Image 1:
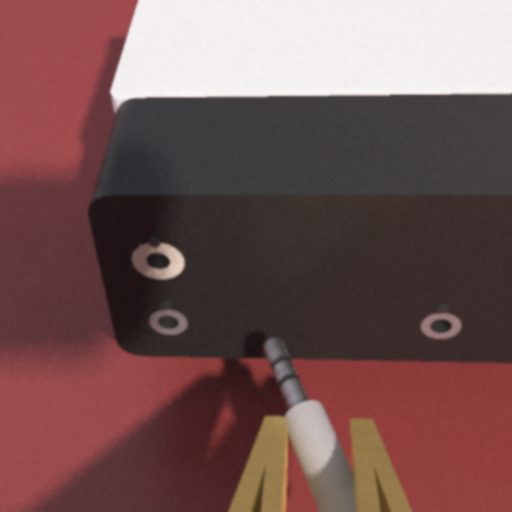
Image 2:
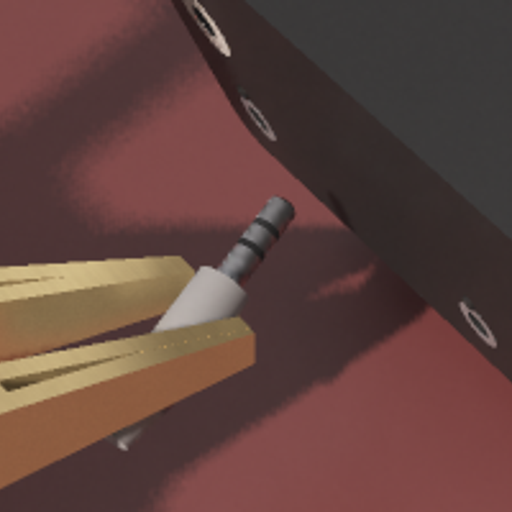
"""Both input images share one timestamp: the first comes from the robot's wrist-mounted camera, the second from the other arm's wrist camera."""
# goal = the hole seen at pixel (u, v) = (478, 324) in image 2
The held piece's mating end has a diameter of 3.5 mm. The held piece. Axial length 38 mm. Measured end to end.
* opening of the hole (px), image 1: [441, 326]
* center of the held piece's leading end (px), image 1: [272, 342]
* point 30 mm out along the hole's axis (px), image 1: [470, 503]
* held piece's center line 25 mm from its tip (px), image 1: [332, 482]
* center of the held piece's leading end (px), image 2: [285, 203]
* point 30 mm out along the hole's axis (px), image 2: [288, 473]
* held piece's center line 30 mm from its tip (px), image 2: [149, 385]
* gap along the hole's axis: 7 mm
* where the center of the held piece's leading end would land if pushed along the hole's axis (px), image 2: [329, 172]
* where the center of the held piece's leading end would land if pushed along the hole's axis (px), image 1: [273, 307]

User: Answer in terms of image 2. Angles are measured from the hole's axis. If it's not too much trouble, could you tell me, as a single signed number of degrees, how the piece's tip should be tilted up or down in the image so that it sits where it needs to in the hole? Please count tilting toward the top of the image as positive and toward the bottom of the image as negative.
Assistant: -15°

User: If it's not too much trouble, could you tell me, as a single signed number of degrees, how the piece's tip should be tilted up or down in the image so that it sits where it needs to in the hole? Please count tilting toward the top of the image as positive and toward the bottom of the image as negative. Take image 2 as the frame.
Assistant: -15°

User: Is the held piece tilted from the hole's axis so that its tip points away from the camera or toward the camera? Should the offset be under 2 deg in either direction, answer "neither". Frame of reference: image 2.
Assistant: away

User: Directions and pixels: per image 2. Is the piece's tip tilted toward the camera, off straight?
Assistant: No.

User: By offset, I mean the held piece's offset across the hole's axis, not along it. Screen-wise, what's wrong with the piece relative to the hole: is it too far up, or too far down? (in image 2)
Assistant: It's too far up on the screen.

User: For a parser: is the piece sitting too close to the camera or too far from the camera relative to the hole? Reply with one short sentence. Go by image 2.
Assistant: It is too far from the camera.

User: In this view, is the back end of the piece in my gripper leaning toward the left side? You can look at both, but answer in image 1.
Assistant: No
